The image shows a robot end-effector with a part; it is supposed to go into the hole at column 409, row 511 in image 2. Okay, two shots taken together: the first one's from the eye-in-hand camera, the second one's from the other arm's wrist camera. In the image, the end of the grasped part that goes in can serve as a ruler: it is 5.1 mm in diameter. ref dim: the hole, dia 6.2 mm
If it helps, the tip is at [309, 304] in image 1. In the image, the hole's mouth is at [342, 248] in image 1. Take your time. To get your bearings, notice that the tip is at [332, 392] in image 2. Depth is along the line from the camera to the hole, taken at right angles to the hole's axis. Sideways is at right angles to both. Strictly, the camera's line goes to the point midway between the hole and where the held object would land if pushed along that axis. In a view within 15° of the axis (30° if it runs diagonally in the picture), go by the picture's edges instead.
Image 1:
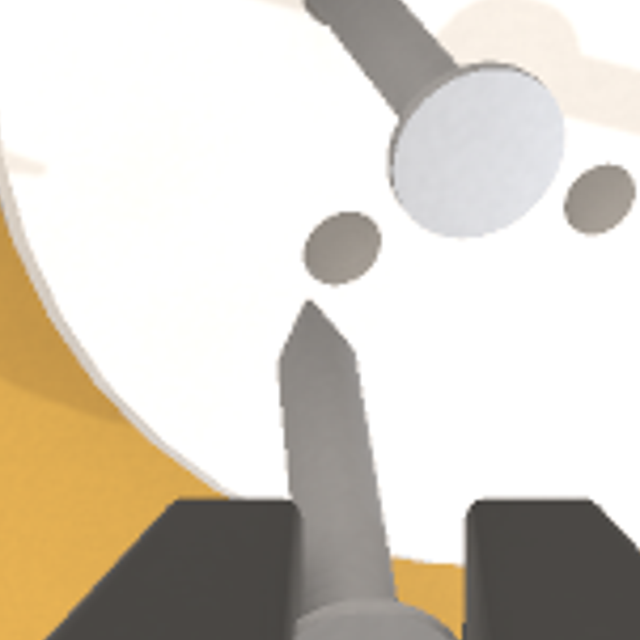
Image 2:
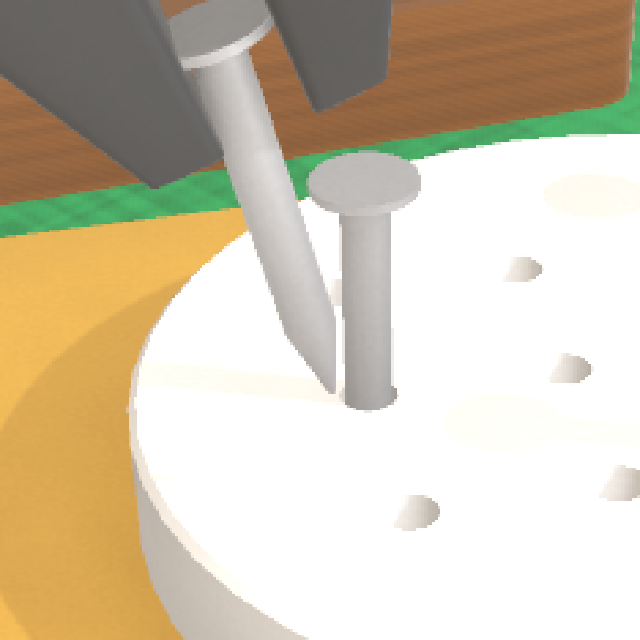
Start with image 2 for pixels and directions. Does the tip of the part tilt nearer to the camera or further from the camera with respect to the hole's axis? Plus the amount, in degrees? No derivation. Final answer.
nearer, 1 degree
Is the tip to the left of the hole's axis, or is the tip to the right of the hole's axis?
left
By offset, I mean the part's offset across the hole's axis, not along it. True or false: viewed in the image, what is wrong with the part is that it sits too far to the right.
False
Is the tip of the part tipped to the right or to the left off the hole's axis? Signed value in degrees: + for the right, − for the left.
+14
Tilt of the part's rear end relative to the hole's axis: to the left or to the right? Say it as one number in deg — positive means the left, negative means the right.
+14
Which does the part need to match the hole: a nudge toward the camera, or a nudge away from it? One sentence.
It needs a nudge toward the camera.
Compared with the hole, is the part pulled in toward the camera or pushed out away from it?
Pushed out
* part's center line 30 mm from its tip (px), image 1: [348, 597]
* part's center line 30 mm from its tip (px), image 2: [238, 114]
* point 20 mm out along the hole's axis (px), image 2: [408, 339]
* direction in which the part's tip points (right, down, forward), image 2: [0.31, 0.72, 0.62]
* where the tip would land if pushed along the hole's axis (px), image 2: [336, 495]
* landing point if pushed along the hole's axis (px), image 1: [256, 212]
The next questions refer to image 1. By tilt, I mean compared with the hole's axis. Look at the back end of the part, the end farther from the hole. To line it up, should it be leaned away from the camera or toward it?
Away
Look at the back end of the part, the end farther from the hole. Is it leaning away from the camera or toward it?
Toward it
